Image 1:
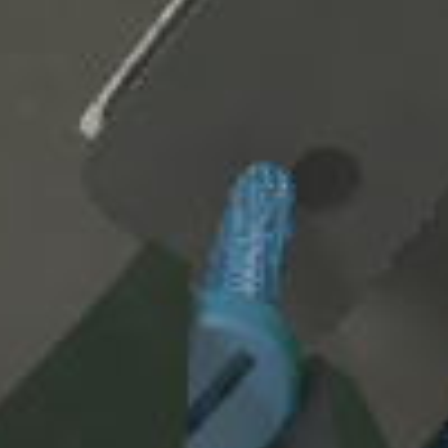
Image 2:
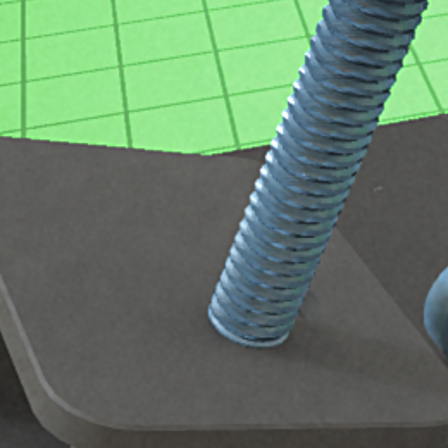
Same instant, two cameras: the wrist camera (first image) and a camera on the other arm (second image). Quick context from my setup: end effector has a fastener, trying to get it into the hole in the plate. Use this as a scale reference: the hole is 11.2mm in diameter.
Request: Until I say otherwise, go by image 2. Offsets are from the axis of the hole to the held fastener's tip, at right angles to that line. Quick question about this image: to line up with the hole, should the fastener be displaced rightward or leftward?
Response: It should be displaced rightward.
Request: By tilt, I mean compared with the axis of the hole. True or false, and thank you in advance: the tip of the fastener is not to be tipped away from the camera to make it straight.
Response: True
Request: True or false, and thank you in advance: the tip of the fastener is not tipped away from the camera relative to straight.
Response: False
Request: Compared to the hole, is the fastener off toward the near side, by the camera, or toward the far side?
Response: Toward the near side, 9.7 mm.
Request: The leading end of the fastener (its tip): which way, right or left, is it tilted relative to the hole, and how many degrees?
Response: Left, 4°
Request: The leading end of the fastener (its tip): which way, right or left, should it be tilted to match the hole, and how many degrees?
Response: Right, 4°
